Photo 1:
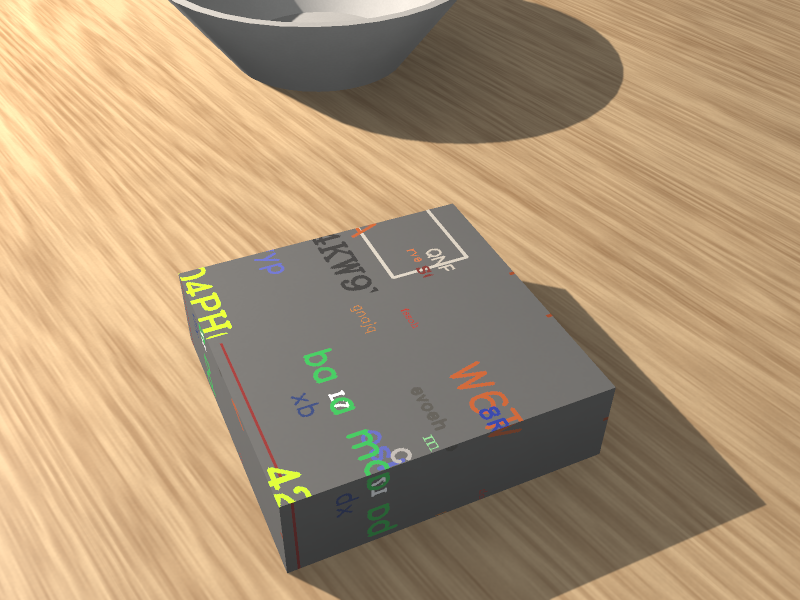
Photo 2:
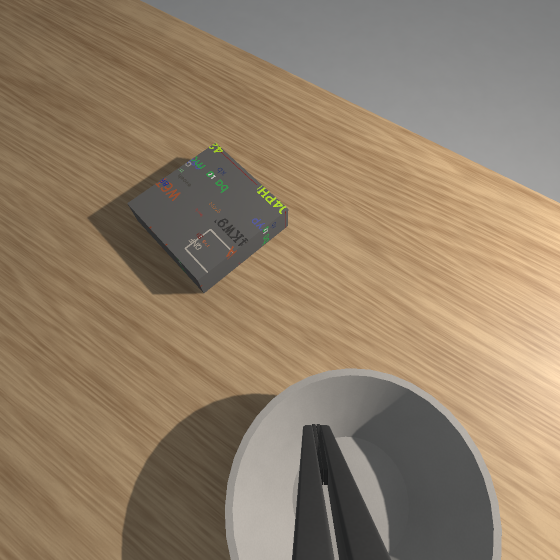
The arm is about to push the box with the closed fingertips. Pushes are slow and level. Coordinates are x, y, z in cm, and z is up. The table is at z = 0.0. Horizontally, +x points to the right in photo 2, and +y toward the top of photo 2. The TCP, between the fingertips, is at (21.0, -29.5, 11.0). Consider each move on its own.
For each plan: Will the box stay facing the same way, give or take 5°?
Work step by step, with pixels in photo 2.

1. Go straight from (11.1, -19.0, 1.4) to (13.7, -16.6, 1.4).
Center of mass: (210, 215)
Path: (141, 262) to (186, 229)
The line of the push goes through the center of mass.
That leaves almost no lever to turn it.
Answer: Yes

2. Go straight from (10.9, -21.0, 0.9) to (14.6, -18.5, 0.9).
Center of mass: (210, 215)
Path: (137, 295) to (200, 260)
Looking along the push, its line passes 2.5 cm right of the center of mass.
Pushing on the right turns it counterclockwise.
Answer: No

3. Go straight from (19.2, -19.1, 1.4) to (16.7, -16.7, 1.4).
Center of mass: (210, 215)
Path: (270, 264) to (232, 232)
The line of the push goes through the center of mass.
That leaves almost no lever to turn it.
Answer: Yes

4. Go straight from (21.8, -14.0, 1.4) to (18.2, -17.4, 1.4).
Center of mass: (210, 215)
Path: (309, 197) to (254, 240)
Looking along the push, its line passes 3.7 cm left of the center of mass.
Pushing on the left turns it clockwise.
Answer: No

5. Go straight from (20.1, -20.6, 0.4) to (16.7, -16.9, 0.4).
Center of mass: (210, 215)
Path: (284, 291) to (233, 240)
Looking along the push, its line passes 0.1 cm right of the center of mass.
That leaves almost no lever to turn it.
Answer: Yes
